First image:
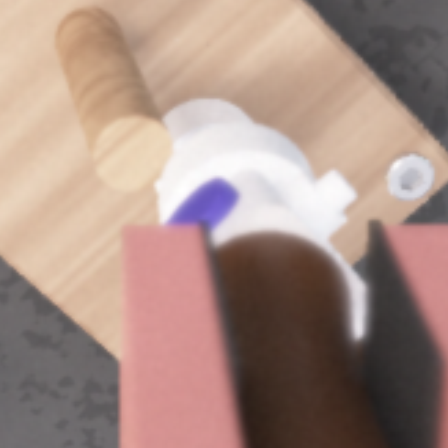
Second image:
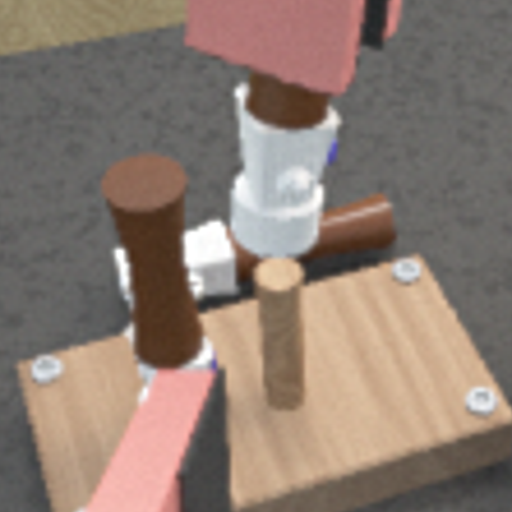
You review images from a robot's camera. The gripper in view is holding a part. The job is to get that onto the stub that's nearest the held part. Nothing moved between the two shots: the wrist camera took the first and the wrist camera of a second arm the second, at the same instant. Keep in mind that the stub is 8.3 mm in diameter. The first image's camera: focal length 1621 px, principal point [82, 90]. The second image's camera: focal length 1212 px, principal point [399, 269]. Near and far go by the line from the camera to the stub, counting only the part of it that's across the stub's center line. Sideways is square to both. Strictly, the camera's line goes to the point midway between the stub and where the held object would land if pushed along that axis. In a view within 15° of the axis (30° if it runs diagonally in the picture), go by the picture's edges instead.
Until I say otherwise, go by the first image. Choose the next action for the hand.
Swing the part's back end 5.0 degrees right and 6.9 degrees to the far side, pivoting on its leading end. Shift the part 7.3 mm left. Then guide it straight on.
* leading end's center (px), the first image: [236, 195]
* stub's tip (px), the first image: [133, 154]
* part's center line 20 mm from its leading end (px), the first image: [259, 285]
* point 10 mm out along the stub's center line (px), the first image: [150, 196]
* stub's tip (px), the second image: [278, 273]
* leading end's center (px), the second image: [274, 231]
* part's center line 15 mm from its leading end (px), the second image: [282, 157]
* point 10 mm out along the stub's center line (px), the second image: [276, 233]
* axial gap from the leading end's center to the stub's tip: 17.6 mm
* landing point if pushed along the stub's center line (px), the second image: [278, 303]
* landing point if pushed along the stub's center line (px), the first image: [199, 122]
